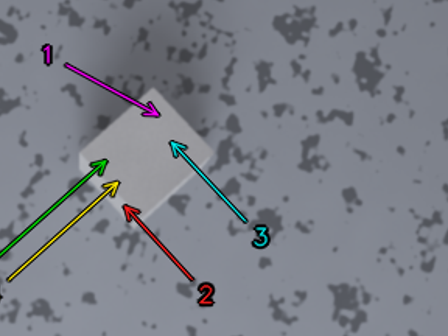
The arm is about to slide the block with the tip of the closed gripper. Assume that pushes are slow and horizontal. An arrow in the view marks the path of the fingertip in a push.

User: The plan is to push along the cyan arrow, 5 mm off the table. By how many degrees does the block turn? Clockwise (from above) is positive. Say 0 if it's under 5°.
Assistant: -43
